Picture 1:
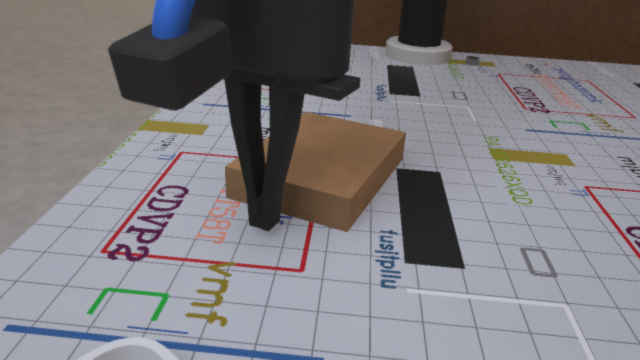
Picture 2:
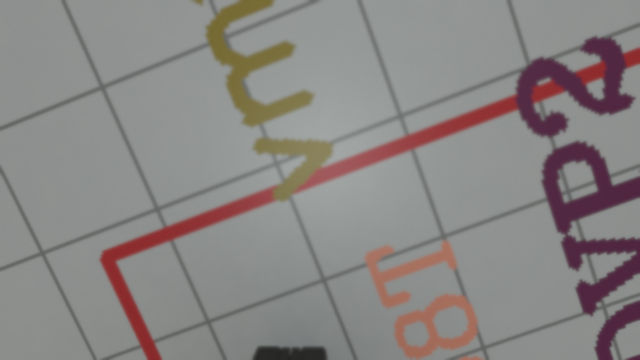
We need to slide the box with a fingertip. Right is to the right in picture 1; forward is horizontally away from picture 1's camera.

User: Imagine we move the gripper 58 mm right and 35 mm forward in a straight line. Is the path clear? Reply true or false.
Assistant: false
